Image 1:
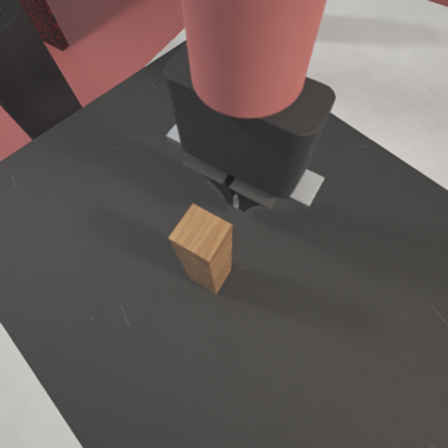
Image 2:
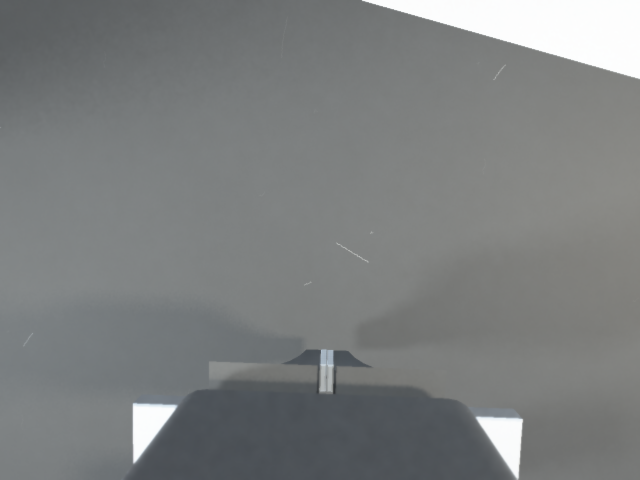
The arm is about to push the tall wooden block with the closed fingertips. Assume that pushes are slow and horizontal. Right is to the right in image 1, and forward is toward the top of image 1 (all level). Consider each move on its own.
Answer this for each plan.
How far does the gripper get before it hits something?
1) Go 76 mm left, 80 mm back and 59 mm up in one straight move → About 30 mm
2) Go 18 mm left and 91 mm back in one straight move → About 27 mm
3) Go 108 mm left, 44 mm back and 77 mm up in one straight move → About 43 mm
